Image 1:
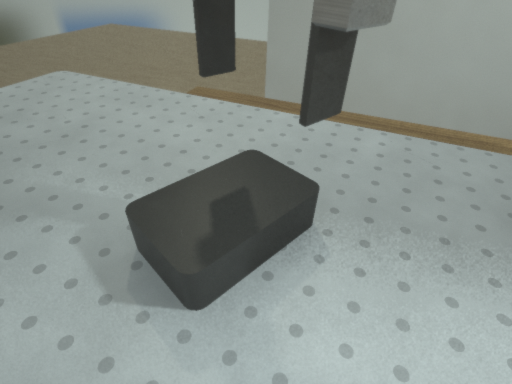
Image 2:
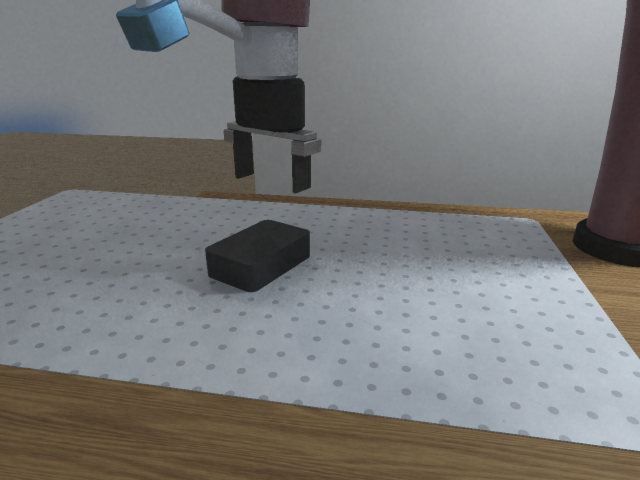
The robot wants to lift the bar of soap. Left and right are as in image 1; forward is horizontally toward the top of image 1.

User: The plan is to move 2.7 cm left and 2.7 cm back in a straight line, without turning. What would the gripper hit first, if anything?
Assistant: Nothing
